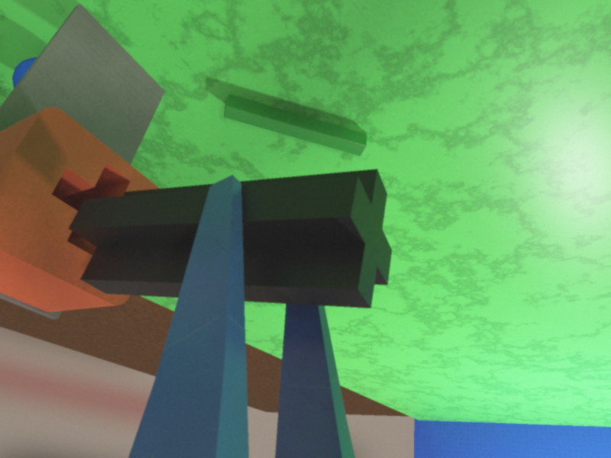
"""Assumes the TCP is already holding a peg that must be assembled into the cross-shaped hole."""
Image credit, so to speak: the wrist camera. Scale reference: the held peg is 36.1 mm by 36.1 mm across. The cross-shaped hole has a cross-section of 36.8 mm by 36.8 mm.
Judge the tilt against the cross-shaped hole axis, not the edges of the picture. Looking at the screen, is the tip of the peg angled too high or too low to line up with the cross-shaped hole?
Too high
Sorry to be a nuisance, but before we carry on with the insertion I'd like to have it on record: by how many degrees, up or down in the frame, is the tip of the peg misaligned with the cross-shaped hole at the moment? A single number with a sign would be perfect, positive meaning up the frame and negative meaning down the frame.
+8°
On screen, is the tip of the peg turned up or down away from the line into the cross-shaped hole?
up
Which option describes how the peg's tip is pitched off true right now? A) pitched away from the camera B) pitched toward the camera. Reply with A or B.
B
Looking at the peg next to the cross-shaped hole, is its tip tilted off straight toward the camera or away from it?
Its tip is tilted off toward the camera.
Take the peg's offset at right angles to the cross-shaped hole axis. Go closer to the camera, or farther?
Farther.
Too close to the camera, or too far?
Too close.
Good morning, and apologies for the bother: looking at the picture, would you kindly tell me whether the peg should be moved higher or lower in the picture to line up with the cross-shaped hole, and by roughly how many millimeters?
Higher, by 13.2 mm
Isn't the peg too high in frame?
No
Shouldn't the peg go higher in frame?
Yes
